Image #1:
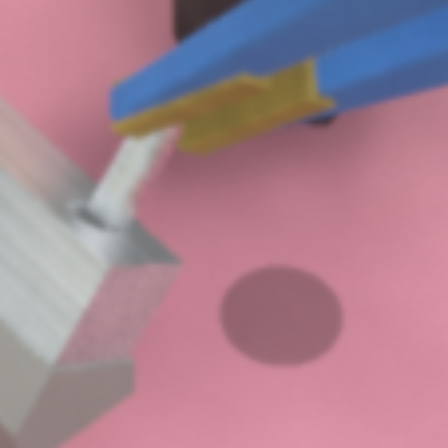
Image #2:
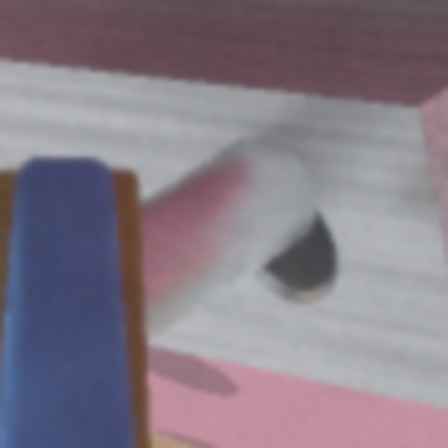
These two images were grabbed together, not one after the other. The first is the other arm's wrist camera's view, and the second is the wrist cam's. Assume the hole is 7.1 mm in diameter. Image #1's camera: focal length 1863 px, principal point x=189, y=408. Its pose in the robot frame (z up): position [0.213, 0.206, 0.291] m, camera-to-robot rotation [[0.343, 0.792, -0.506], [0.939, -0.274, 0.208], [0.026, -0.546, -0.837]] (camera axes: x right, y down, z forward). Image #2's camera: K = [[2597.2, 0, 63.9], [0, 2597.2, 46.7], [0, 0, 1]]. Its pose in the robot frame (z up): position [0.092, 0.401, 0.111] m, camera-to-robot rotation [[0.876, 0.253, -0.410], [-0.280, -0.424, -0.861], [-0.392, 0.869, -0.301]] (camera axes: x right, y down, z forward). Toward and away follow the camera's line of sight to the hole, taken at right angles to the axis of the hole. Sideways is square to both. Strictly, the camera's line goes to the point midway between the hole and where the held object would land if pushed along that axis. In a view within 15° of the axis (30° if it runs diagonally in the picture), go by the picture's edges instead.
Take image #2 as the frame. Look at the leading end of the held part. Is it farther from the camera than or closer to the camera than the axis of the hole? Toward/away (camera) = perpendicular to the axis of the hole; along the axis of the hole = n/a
Closer
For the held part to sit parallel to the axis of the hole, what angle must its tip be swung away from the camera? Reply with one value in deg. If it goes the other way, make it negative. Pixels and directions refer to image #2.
-1
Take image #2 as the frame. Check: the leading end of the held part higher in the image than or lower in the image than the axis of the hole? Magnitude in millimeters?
Higher, 3.0 mm
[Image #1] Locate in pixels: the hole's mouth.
x=94, y=216
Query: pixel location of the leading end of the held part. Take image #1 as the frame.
x=108, y=215
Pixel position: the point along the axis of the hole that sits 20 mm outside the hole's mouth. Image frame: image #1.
x=156, y=105
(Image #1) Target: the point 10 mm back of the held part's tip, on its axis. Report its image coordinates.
x=139, y=161
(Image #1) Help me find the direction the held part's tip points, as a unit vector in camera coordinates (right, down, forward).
[-0.49, 0.77, 0.41]
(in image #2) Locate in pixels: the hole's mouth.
x=282, y=241
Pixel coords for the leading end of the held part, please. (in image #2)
x=269, y=189
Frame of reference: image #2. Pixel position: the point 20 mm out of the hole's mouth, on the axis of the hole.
x=56, y=396
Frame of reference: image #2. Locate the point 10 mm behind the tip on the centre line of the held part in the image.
x=159, y=260
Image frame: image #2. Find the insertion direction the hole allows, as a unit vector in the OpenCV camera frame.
[0.67, -0.38, 0.64]
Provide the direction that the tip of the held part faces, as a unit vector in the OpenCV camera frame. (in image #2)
[0.67, -0.37, 0.64]
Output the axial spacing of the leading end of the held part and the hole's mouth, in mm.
0.2 mm
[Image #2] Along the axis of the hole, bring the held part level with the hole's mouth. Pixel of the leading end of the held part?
x=271, y=188
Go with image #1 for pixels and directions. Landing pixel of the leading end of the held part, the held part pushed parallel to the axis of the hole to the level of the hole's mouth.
x=107, y=216
